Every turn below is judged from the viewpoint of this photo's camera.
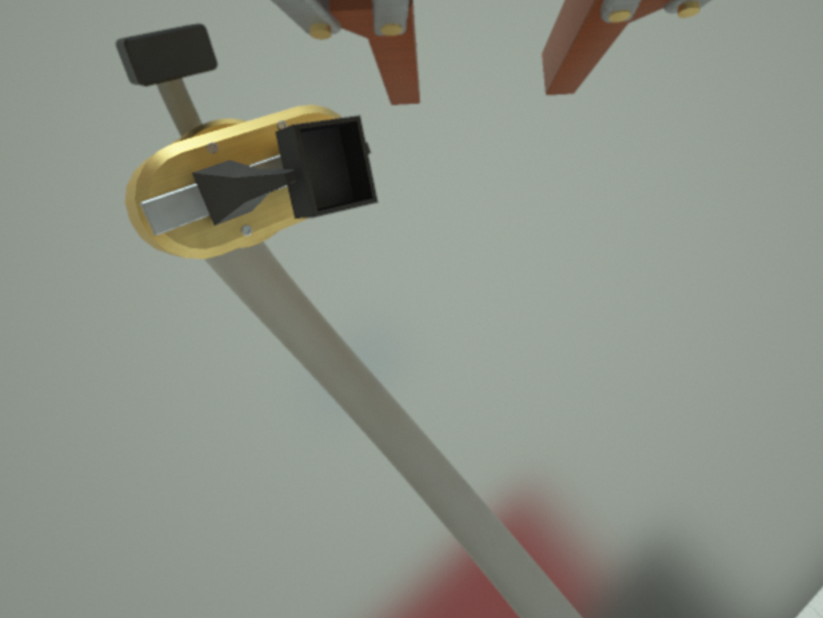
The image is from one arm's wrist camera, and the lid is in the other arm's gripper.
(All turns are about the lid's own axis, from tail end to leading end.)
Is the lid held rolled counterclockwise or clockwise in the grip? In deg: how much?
clockwise, 9°
